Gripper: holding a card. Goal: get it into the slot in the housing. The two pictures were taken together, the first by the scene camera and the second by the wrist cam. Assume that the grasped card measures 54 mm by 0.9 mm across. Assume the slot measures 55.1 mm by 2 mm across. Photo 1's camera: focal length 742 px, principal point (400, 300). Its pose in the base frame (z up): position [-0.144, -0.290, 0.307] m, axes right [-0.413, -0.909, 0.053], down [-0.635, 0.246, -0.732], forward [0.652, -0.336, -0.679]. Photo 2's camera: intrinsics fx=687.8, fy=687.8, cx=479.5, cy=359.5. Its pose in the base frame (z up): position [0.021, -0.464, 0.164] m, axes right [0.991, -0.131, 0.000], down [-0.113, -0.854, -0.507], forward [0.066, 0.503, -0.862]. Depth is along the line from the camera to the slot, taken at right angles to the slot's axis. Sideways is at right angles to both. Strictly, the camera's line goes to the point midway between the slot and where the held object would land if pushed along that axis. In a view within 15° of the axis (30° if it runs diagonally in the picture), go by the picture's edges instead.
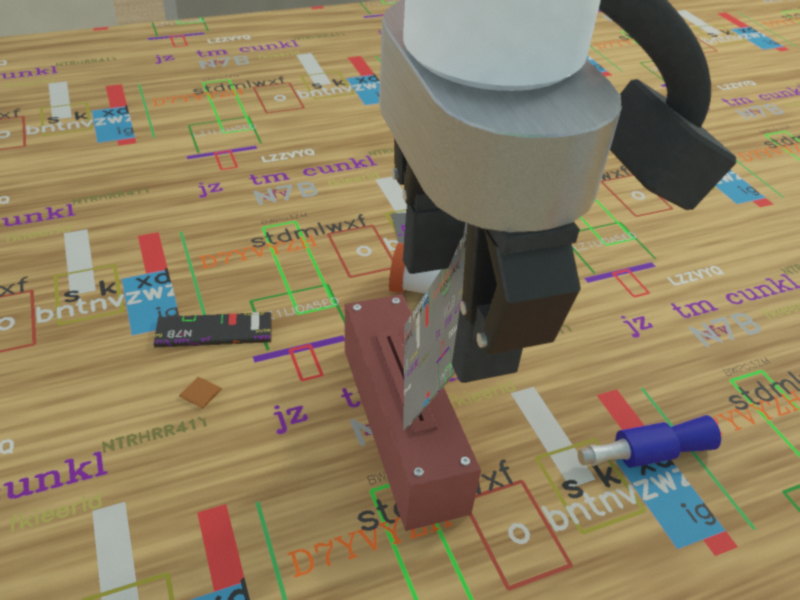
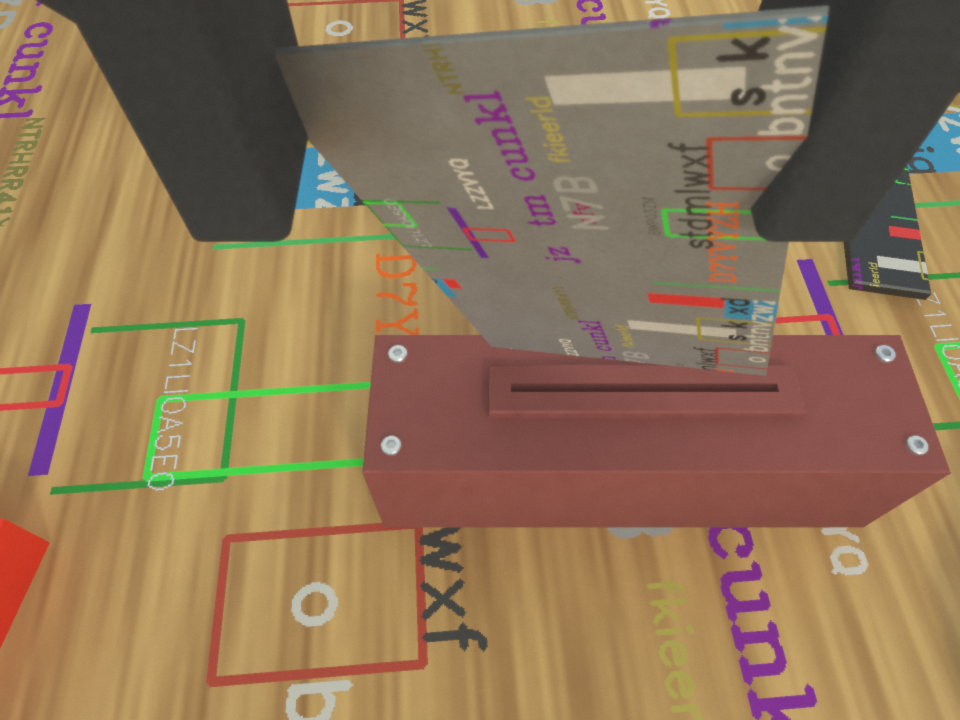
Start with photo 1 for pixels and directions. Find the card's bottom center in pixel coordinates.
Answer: (404, 375)
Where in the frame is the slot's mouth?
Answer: (404, 376)
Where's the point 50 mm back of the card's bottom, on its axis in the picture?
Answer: (442, 324)
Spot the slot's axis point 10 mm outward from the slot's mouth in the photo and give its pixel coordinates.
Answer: (405, 362)
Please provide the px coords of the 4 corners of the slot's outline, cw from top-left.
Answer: (386, 337), (390, 336), (424, 419), (419, 420)
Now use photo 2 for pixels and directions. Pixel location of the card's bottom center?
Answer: (619, 358)
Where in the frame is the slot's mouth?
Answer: (644, 387)
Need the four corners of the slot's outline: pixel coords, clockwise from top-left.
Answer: (512, 383), (775, 383), (777, 391), (513, 391)
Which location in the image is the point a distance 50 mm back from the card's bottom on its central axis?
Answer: (567, 236)
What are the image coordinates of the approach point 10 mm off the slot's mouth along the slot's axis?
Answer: (655, 363)
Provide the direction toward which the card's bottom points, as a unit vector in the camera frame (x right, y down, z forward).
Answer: [0.32, 0.32, 0.89]
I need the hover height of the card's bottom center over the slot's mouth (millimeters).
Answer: 8 mm
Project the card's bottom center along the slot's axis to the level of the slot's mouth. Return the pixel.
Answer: (612, 378)
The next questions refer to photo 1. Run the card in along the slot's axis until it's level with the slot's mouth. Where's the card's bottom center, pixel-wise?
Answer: (403, 387)
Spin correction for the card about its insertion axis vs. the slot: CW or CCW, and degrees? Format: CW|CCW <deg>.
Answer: CCW 14.7
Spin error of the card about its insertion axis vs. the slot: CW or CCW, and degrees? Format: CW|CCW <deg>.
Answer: CW 14.7
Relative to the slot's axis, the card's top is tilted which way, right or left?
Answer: right
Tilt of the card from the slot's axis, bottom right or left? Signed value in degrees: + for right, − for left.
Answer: -16.0
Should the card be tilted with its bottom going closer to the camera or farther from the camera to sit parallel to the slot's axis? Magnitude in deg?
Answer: closer, 14.2 deg
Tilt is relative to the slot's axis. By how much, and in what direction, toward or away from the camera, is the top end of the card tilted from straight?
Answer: 14.2° toward the camera
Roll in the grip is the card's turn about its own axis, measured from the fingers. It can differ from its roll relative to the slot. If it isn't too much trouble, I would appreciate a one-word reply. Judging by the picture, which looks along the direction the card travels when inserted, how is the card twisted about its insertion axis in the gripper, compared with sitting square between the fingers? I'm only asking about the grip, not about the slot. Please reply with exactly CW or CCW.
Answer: CW
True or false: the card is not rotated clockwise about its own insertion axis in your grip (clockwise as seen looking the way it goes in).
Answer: False
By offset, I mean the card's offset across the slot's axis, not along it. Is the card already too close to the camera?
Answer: Yes
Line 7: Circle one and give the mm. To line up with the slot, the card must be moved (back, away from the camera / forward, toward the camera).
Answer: Back, away from the camera, 7 mm
